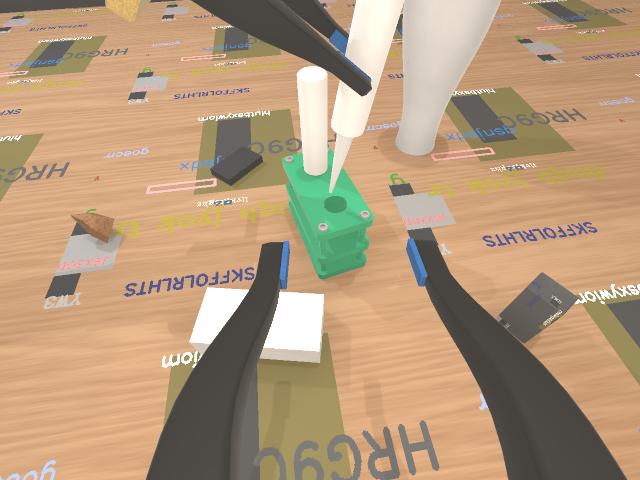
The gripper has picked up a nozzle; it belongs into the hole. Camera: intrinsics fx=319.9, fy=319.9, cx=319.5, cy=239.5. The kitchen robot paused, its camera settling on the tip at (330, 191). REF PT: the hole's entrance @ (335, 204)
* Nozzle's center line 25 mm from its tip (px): (338, 162)
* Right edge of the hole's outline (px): (347, 204)
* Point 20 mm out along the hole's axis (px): (336, 182)
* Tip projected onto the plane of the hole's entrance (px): (330, 205)
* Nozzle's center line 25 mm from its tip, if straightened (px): (330, 160)

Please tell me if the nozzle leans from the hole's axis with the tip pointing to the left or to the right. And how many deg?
10.1 deg left

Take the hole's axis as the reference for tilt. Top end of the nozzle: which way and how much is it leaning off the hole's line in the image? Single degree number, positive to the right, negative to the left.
10.1°

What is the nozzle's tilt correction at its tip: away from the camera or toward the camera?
The tip needs 1.7° toward the camera.
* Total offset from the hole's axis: 3.6 mm
